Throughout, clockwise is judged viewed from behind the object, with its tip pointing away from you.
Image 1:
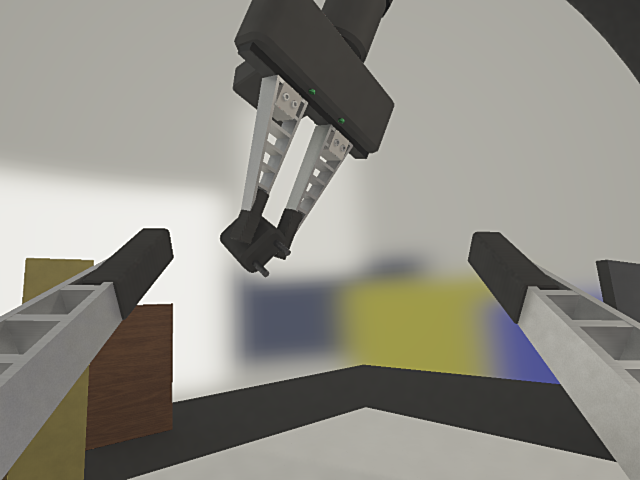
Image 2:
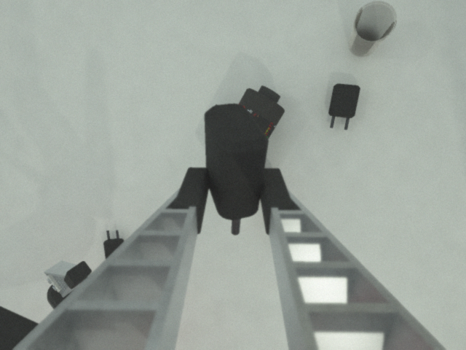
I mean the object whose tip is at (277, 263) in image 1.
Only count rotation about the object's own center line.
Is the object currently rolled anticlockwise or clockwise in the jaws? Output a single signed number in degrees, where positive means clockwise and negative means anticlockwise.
-18
